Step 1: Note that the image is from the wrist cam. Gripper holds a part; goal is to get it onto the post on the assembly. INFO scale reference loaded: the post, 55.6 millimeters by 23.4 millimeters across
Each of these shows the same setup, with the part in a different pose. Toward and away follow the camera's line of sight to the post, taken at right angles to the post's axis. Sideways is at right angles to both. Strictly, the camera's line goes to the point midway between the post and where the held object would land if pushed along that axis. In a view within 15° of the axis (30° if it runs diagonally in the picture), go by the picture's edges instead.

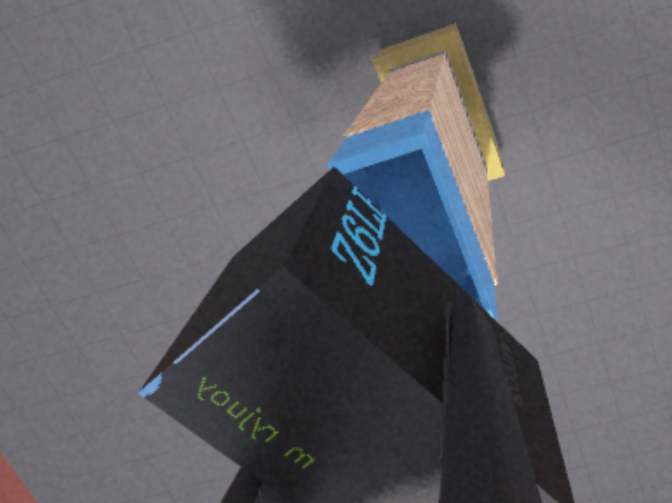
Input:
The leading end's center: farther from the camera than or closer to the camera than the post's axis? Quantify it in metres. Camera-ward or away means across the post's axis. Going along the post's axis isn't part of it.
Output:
Farther, 0.0007 m
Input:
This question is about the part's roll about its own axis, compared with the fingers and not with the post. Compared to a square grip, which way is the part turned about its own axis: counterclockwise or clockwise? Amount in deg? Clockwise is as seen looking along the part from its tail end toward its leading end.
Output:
Counterclockwise, 11°
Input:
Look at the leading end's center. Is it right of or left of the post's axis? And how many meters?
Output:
Left, 0.0027 m
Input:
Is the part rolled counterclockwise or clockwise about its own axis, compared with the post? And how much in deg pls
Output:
Counterclockwise, 23°
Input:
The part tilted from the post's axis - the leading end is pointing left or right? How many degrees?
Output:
Left, 3°
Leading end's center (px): [392, 310]
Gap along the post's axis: 0.0229 m

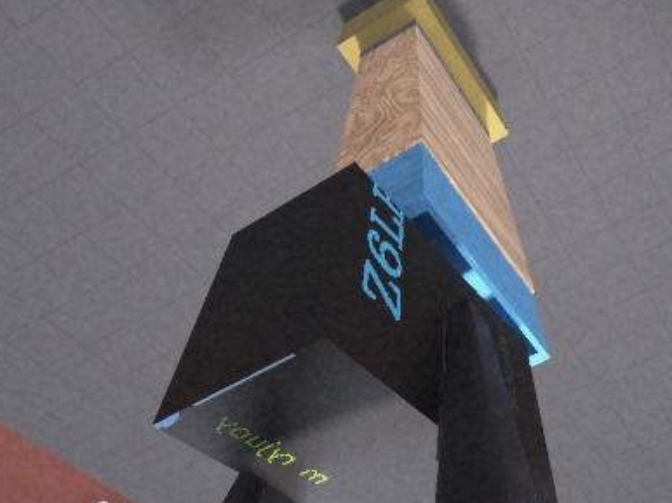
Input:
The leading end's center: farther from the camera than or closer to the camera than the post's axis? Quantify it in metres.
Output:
Closer, 0.0097 m
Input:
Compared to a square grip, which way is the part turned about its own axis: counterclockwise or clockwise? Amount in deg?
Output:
Counterclockwise, 3°
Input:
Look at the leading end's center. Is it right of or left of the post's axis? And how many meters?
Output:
Left, 0.0107 m
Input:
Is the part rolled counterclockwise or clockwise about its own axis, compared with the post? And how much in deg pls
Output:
Counterclockwise, 2°
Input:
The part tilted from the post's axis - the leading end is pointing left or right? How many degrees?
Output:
Right, 1°
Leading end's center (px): [394, 293]
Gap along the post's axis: 0.0045 m

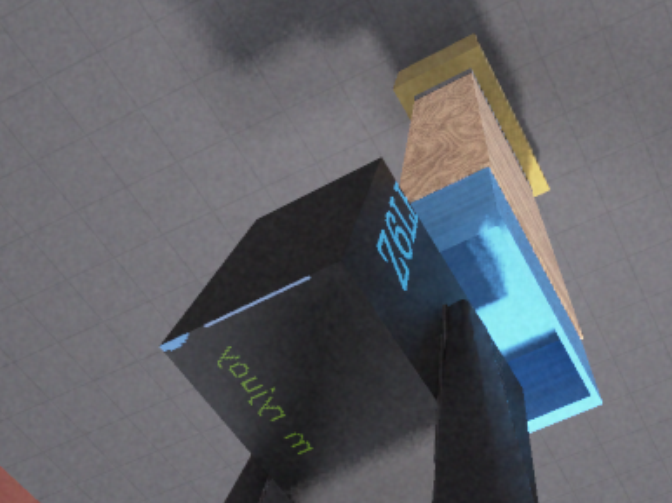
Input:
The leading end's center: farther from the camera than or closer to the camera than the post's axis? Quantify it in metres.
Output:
Closer, 0.0096 m
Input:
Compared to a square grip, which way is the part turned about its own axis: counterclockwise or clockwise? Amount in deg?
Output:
Clockwise, 3°
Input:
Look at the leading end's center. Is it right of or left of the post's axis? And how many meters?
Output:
Left, 0.0218 m
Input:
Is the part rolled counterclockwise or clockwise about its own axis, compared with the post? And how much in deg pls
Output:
Counterclockwise, 1°
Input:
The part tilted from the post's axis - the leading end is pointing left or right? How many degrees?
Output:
Right, 2°
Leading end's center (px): [397, 307]
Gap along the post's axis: 0.0023 m

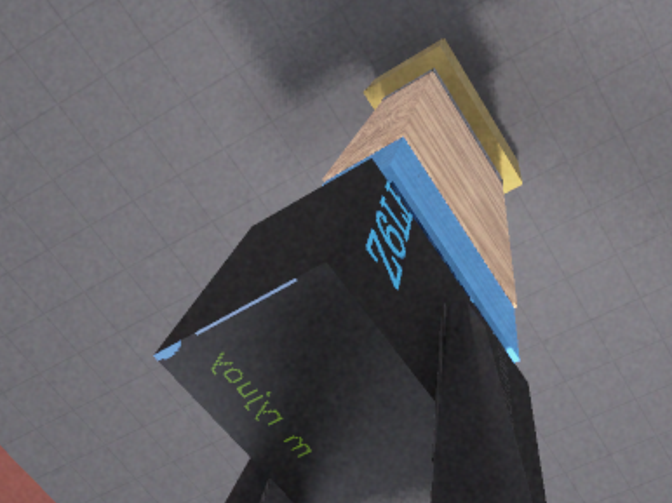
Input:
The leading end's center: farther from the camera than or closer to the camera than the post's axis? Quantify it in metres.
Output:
Closer, 0.0031 m
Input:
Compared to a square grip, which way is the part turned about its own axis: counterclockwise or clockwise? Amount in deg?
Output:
0°
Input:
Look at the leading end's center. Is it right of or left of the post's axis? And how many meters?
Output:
Left, 0.0025 m
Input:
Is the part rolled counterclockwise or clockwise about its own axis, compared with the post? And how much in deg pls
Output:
0°
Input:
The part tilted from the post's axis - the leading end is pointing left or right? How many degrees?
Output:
Left, 2°
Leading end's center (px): [397, 307]
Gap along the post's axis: 0.0116 m

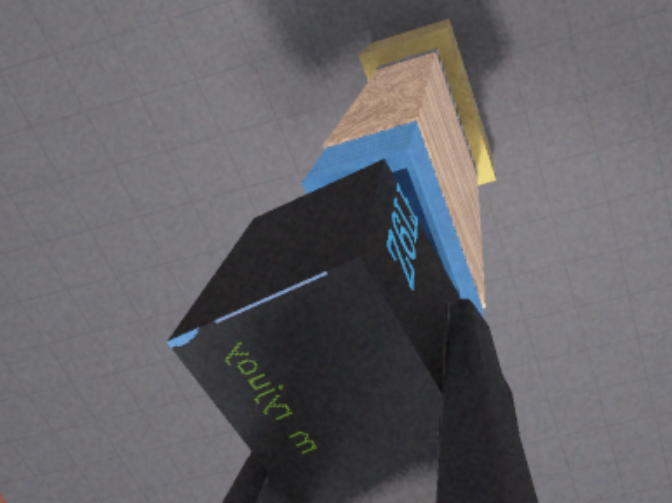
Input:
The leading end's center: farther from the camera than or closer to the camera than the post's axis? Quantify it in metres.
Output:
Closer, 0.0001 m
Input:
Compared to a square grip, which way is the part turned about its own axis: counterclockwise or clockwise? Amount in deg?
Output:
Clockwise, 6°
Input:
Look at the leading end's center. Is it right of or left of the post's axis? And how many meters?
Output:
Left, 0.0002 m
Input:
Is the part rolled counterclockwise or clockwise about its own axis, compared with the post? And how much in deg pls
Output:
Counterclockwise, 7°
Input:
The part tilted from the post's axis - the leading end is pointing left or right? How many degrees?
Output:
Left, 3°
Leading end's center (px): [392, 310]
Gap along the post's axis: 0.0115 m

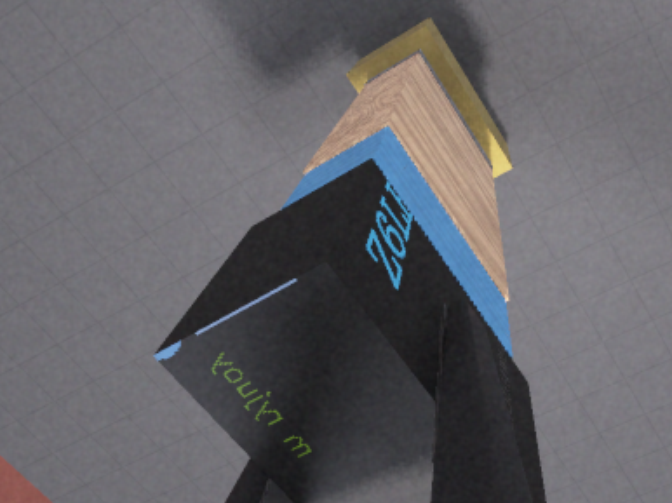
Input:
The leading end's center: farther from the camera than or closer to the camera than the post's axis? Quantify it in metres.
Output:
0.0000 m
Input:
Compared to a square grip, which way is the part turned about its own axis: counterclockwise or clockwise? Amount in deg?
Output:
0°
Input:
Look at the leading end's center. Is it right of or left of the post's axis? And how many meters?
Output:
0.0000 m
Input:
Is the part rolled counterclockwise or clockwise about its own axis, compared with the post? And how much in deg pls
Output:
0°
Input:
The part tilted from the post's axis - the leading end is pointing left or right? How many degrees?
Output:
0°
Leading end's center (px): [397, 307]
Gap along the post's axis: 0.0060 m

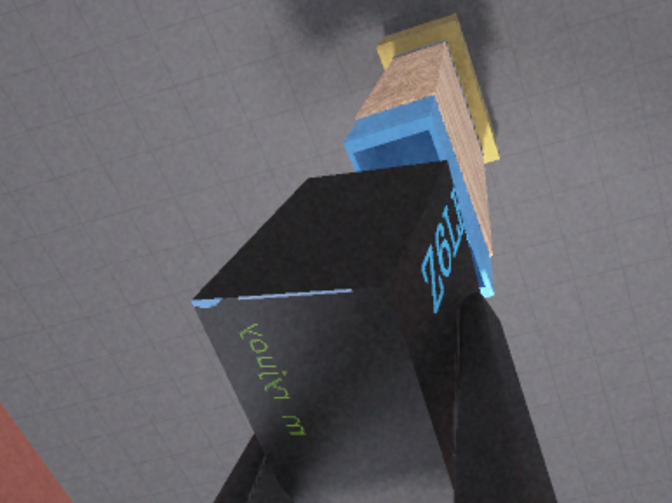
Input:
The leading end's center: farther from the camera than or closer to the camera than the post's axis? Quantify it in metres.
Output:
Closer, 0.0032 m
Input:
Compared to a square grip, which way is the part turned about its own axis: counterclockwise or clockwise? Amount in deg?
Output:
Clockwise, 19°
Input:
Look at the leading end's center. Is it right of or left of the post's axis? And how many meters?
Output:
Right, 0.0011 m
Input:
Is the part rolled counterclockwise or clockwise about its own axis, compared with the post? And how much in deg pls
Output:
Clockwise, 5°
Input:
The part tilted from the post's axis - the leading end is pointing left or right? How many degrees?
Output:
Right, 9°
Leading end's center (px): [416, 301]
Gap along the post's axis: 0.0383 m

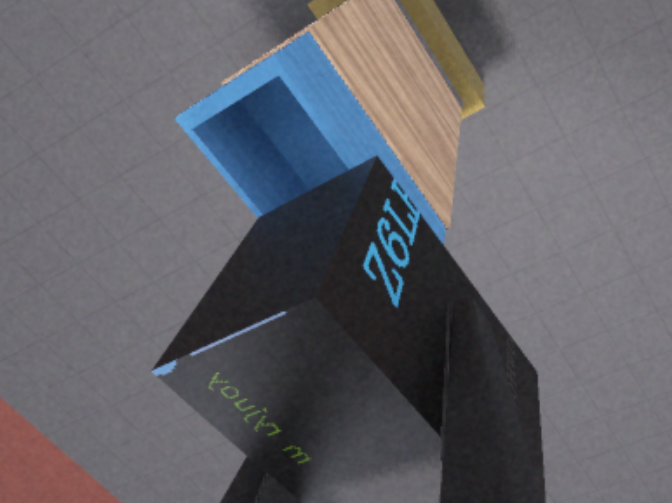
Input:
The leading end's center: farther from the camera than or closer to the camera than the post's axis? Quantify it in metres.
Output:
Farther, 0.0110 m
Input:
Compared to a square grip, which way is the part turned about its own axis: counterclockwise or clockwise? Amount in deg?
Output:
0°
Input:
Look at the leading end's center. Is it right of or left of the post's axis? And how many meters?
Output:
Right, 0.0232 m
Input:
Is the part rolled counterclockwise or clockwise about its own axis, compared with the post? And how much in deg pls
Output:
0°
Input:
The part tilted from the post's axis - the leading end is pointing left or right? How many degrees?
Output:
Right, 1°
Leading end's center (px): [406, 298]
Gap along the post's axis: 0.0045 m
